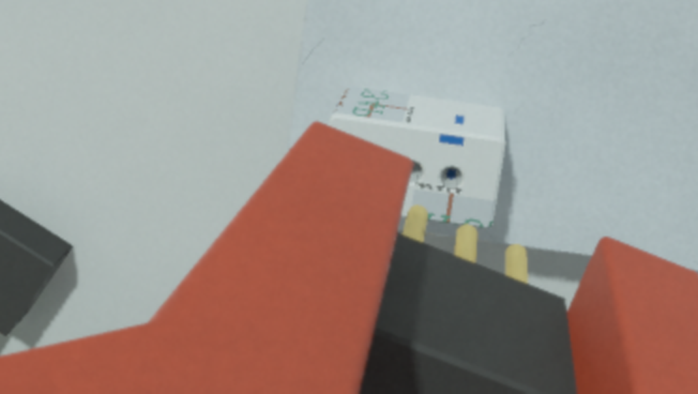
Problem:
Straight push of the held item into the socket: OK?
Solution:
No. Twist the held item 14 degrees counterclockwise, as seen from its back end. Shift the held item 0.007 m left and 0.007 m away from the camera. Then push it straight in.
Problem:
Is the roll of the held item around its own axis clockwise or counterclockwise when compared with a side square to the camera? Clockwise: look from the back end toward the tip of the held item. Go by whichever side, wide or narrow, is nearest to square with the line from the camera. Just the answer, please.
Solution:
clockwise
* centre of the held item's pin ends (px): [466, 234]
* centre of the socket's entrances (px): [411, 172]
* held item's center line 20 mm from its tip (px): [456, 371]
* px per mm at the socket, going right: 7.9
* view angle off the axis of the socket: 25 degrees
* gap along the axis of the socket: 0.026 m
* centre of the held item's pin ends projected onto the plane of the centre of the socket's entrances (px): [474, 129]
